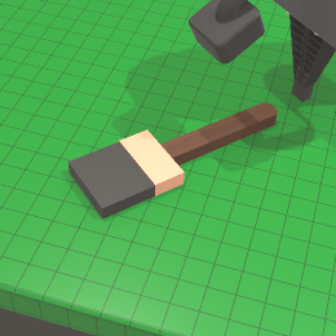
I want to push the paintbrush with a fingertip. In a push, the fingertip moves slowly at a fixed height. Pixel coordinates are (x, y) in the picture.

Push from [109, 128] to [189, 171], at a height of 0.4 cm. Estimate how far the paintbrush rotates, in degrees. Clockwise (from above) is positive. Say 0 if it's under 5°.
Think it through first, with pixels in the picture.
In the picture, it goes mostly right.
The center of mass is at [162, 157].
The push's line passes through the center of mass.
Pushing right, through the center of mass, slides it with almost no turn.
Answer: 0
